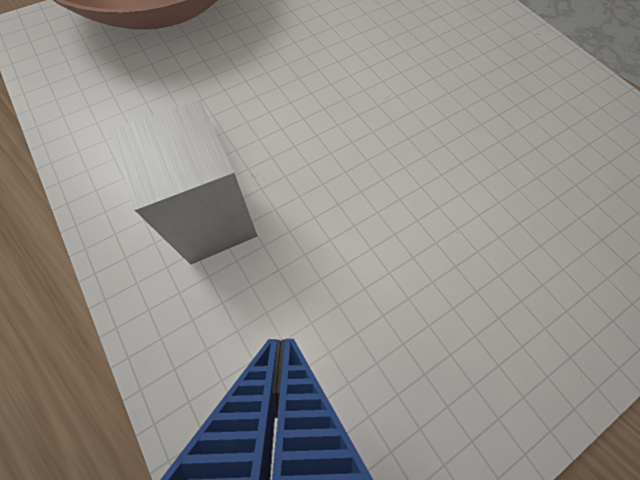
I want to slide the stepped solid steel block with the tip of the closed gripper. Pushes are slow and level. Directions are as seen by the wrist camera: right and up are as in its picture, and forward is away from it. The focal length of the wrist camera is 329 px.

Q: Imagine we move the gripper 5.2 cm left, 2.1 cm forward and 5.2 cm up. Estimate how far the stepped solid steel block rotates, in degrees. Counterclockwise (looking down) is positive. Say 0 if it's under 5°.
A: -9
